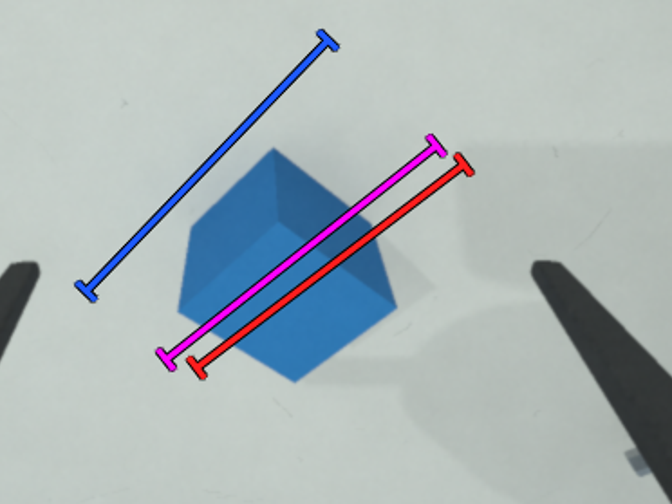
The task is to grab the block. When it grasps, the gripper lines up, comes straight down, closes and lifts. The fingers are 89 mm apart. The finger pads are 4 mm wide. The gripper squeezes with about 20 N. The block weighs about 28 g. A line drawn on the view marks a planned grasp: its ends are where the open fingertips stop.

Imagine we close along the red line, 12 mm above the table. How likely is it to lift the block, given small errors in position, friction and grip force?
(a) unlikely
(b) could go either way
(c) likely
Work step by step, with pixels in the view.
Open fingertips: (196, 367) and (463, 164)
Way in: clear.
The fingers overlap it by 17 mm from their tips.
Width at the pads: 31 mm
Once gripped, the pads press on it head-on.
Weight: about 28 g
Center of mass: (283, 263), 11 mm horizontally from the middle of where it's gripped
The pads can hold that.
Answer: c
